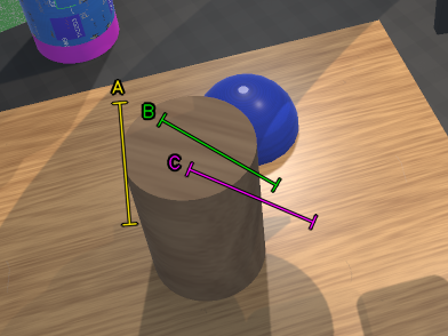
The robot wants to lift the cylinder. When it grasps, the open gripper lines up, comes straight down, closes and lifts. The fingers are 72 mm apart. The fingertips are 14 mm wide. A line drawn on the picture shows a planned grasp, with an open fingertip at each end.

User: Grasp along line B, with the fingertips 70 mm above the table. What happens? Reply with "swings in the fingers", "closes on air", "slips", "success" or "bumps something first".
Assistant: success
